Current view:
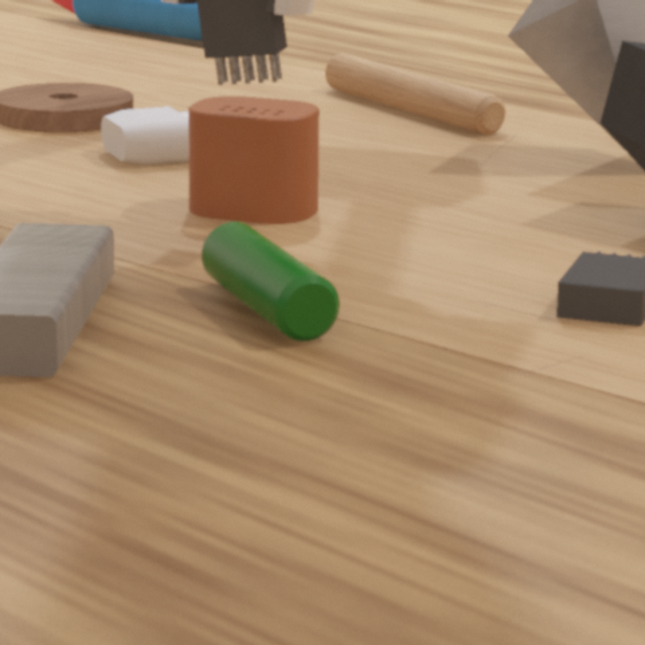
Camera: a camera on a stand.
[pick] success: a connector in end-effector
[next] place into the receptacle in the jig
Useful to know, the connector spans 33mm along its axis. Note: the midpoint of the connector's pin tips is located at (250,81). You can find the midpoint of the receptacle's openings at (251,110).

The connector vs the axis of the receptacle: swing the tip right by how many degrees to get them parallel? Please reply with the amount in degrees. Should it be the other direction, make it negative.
-8
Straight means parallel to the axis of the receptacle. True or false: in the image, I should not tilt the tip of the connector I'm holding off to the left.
False
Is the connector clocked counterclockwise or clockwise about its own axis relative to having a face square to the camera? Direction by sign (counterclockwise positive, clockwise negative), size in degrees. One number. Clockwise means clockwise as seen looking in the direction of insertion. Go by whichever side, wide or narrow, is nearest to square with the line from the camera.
-22
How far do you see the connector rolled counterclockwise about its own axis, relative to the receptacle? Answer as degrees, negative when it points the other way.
0
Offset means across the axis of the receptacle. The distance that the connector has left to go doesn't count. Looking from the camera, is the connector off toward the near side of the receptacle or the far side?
Near side
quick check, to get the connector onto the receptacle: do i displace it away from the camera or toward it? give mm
away from the camera, 5.8 mm
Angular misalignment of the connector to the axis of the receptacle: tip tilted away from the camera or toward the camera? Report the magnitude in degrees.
toward, 1 deg
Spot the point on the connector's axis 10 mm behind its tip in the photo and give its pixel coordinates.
(244,41)
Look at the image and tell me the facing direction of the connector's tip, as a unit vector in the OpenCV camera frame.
[0.11, 0.94, 0.31]
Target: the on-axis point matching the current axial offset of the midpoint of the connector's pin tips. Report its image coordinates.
(251,77)
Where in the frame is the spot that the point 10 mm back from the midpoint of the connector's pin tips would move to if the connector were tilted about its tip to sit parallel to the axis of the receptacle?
(250,40)
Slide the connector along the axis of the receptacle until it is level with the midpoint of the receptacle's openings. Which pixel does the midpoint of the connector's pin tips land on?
(250,115)
